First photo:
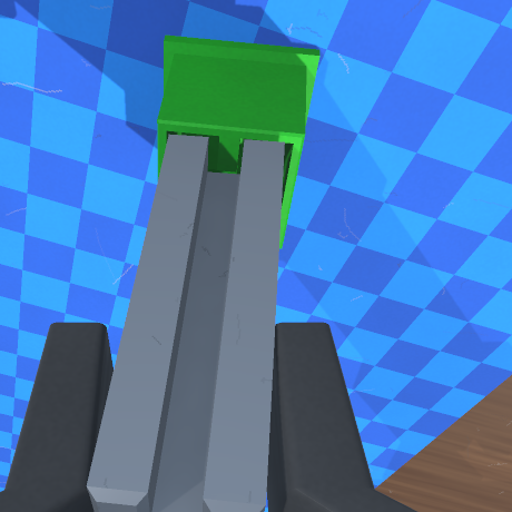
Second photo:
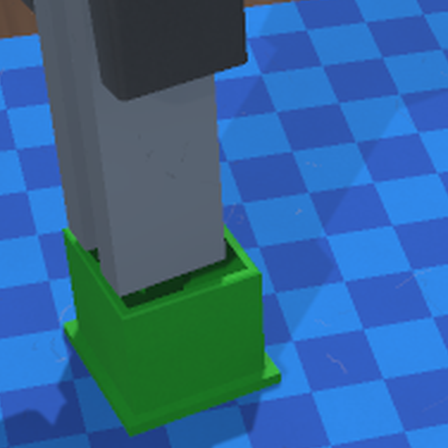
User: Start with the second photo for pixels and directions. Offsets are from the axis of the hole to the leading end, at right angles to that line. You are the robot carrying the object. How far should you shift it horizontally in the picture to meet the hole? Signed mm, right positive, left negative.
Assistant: +2.2 mm
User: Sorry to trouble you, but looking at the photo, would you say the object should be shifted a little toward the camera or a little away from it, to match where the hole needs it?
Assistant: away
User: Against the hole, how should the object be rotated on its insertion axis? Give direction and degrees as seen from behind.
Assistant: Clockwise 2°
